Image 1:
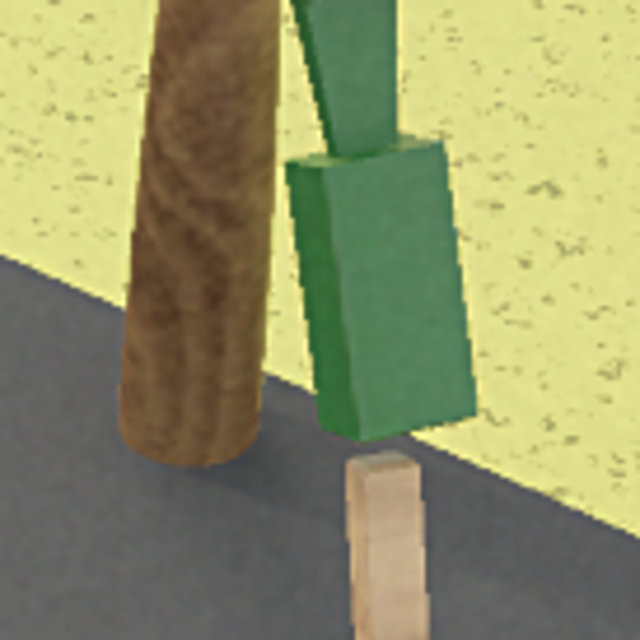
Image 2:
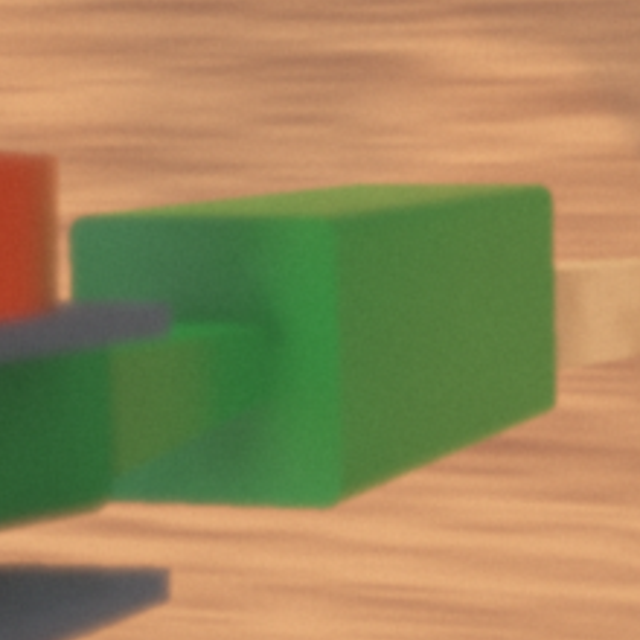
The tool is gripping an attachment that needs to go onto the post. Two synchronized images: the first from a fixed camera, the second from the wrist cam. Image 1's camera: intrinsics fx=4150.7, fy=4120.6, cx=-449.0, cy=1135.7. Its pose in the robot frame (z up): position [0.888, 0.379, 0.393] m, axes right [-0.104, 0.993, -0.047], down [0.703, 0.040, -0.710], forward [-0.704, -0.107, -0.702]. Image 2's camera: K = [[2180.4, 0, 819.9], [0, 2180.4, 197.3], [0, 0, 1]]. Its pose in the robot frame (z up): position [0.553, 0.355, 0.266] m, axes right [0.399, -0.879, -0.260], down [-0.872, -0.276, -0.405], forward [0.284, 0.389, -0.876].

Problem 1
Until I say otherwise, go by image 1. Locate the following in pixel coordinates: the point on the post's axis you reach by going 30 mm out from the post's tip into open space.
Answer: [363, 124]

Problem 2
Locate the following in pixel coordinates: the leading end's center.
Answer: [399, 423]

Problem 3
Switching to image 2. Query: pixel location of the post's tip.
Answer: [501, 321]

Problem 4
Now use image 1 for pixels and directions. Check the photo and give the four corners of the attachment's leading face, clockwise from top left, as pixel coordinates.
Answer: [317, 429], [437, 402], [483, 417], [360, 445]

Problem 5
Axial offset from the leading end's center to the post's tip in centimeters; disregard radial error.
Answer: 0.32 cm

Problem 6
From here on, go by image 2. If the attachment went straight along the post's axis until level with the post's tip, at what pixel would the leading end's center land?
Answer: [477, 295]

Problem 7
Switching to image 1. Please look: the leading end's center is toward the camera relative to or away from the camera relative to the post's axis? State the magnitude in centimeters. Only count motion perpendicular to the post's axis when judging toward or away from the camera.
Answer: toward, 0.08 cm

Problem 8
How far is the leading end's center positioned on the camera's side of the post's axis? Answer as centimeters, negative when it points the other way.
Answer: 0.08

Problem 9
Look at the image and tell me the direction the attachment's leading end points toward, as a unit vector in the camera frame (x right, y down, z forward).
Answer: [0.19, 0.93, 0.31]

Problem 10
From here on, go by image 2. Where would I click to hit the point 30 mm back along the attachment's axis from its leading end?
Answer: [130, 379]

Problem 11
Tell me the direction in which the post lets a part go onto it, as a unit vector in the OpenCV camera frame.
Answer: [0.28, 0.00, 0.96]

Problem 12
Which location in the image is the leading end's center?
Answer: [449, 297]

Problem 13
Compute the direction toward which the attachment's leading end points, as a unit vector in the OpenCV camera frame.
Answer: [0.23, -0.06, 0.97]

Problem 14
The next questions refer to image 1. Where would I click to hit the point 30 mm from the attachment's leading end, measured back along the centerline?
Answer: [355, 89]

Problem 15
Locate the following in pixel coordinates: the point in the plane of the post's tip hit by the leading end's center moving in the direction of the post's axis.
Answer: [400, 458]

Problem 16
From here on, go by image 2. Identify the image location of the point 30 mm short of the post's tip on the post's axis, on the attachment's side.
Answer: [167, 363]

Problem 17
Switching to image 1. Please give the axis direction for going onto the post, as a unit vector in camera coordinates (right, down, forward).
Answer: [0.12, 0.93, 0.36]

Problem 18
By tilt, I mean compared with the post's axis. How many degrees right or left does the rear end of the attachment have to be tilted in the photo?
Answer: 4° right.

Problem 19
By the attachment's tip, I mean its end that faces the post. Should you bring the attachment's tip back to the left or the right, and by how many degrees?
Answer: The left, 4°

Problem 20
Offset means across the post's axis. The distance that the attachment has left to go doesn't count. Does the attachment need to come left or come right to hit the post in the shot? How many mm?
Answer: Left, 1.7 mm

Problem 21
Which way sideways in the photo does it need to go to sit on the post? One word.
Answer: left

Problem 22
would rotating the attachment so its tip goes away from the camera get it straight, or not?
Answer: yes

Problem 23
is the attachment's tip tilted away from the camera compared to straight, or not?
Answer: no

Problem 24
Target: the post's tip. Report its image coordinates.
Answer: [381, 458]

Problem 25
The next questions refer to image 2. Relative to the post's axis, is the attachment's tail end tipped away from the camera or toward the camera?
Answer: toward

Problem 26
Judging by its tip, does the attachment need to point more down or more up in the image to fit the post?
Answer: down

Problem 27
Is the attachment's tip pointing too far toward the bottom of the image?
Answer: No
